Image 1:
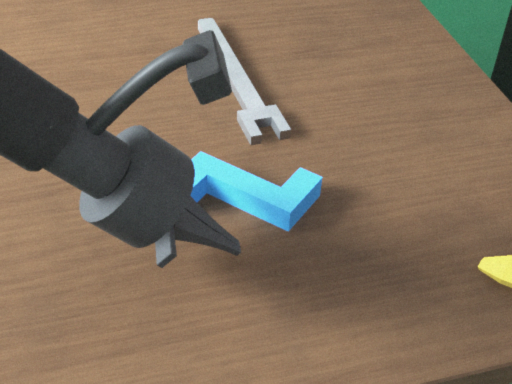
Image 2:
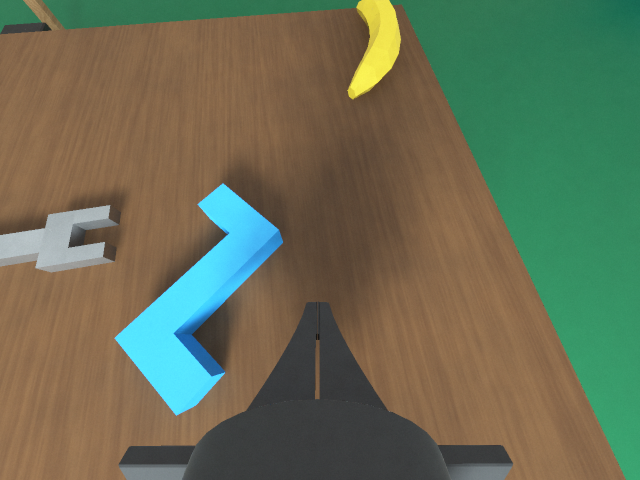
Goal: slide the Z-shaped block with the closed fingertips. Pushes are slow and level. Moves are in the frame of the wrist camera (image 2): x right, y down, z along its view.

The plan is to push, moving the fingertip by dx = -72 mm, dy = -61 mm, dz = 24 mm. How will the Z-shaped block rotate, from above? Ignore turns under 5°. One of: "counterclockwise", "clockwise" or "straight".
counterclockwise

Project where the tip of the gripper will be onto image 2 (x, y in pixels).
[223, 216]
